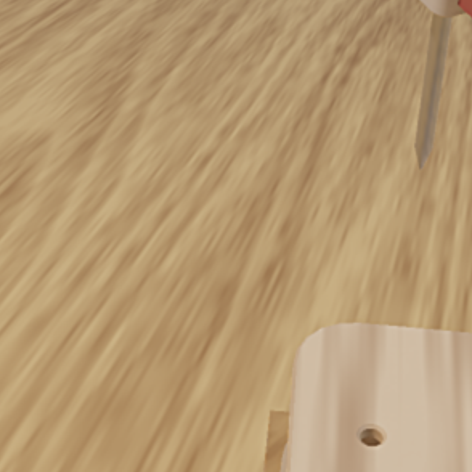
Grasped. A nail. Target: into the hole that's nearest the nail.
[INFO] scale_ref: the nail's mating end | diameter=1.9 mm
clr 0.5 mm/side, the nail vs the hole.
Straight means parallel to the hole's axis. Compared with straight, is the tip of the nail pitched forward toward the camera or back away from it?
The tip is pitched forward toward the camera.

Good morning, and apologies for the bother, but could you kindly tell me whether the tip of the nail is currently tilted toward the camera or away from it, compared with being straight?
Toward
